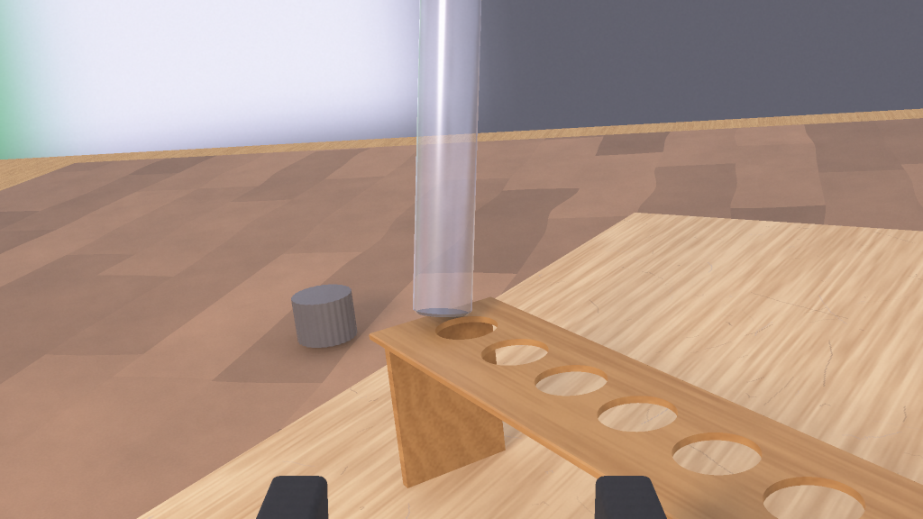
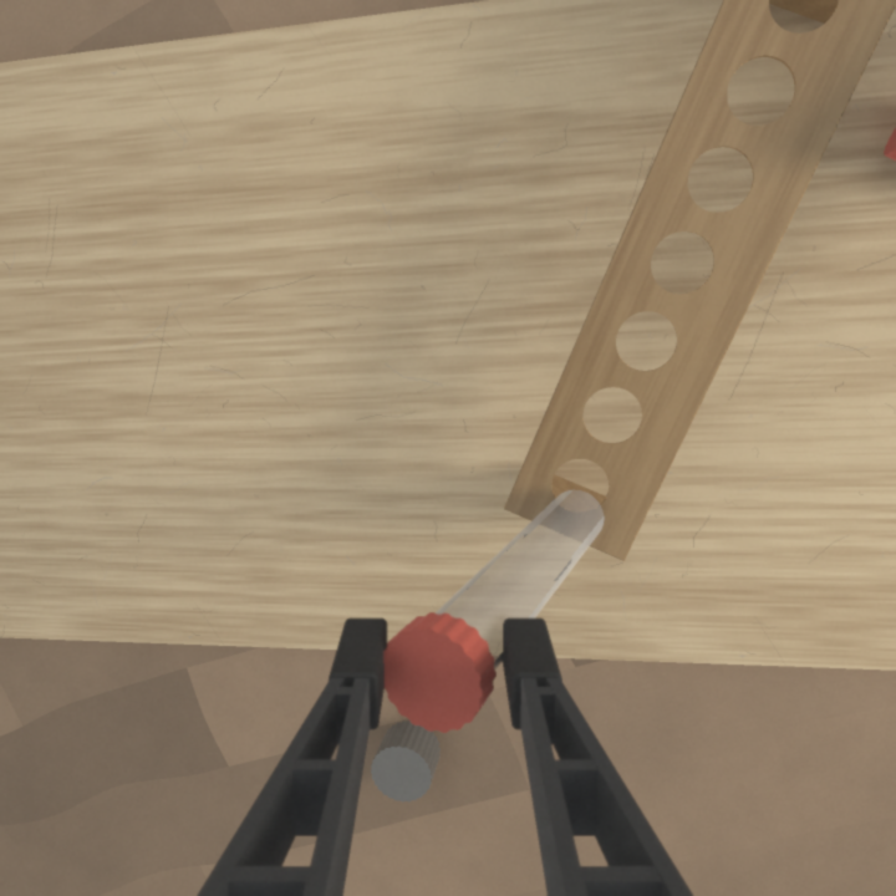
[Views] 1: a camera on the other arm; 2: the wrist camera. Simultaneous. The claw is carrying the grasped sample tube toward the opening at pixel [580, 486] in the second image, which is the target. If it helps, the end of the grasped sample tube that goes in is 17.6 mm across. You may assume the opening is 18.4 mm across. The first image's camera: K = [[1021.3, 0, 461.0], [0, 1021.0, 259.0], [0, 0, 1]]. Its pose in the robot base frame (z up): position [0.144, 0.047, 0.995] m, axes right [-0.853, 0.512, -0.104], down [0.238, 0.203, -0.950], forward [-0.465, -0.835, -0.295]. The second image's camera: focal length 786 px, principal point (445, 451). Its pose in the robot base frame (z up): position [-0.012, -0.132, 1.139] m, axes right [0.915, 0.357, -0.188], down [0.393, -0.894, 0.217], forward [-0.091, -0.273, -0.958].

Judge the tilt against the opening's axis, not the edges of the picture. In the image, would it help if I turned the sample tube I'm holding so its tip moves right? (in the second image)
No

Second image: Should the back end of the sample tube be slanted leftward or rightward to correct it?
It should be slanted rightward.

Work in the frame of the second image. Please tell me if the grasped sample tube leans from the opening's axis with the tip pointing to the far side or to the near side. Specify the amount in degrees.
Near side, 1°

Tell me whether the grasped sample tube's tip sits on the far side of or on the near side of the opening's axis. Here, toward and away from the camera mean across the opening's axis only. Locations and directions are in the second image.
Far side

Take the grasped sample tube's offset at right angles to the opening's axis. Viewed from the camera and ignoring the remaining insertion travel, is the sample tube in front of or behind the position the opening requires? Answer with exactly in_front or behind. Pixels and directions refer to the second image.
behind
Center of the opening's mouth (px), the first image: (466, 327)
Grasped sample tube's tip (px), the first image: (442, 312)
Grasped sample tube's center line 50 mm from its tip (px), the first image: (446, 142)
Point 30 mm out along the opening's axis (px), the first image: (455, 228)
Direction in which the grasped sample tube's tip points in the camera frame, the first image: [-0.03, 0.99, 0.12]
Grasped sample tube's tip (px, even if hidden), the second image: (577, 515)
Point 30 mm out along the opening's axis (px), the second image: (577, 513)
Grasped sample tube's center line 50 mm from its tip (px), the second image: (530, 568)
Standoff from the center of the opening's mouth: 3.3 mm
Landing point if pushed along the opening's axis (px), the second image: (577, 512)
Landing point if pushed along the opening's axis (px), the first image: (443, 322)

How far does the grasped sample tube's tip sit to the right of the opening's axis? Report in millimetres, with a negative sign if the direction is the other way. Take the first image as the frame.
-6.5

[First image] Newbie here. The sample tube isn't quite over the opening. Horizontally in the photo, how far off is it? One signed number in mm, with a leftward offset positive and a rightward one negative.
+6.5 mm
